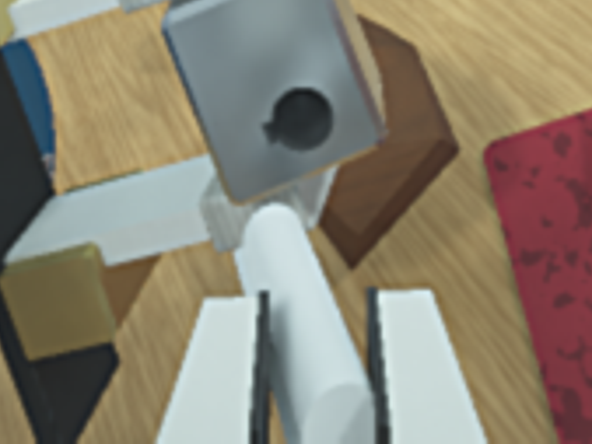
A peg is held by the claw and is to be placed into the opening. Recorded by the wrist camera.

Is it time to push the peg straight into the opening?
Not yet. Tilt the peg's rear end 13 degrees to the left and 6 degrees away from the viewer, pivoting on its tip. Move the peg 4 mm to the right and 13 mm toward the viewer. Then push it straight in.

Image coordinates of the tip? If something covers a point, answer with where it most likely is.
(272, 237)

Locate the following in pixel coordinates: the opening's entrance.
(302, 119)

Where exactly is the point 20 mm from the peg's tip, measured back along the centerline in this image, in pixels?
(298, 309)

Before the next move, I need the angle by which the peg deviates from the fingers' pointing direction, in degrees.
15

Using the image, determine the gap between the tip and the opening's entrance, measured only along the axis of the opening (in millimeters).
12

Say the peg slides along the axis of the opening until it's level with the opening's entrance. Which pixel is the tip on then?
(276, 195)

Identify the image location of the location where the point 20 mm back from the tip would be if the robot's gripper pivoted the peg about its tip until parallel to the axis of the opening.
(264, 327)
